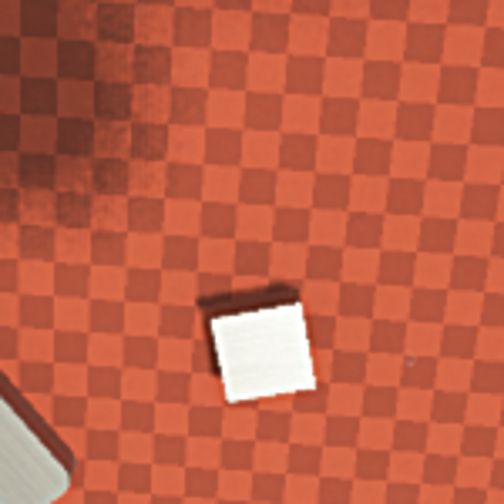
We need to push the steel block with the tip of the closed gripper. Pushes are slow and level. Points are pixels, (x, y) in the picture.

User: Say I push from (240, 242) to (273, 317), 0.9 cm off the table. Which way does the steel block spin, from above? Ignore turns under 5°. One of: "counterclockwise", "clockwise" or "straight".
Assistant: clockwise
